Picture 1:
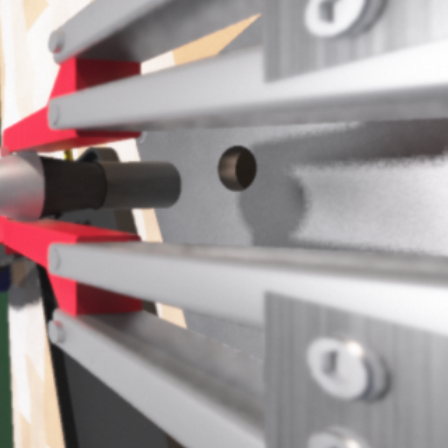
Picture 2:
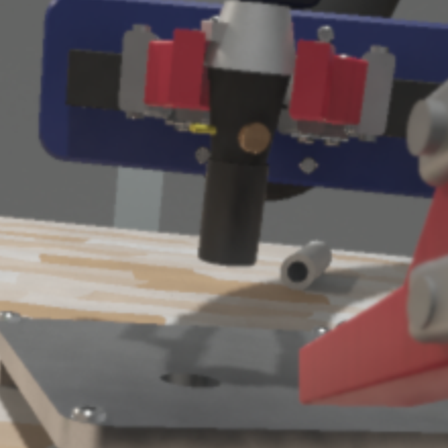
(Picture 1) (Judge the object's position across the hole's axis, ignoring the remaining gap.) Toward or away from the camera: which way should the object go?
Away from the camera
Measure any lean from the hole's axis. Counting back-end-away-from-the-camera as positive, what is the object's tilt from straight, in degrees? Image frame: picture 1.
4 degrees
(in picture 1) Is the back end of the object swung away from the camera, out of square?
Yes
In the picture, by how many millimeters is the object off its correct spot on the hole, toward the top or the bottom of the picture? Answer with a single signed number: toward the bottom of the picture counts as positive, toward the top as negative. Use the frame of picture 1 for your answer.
+5.1 mm
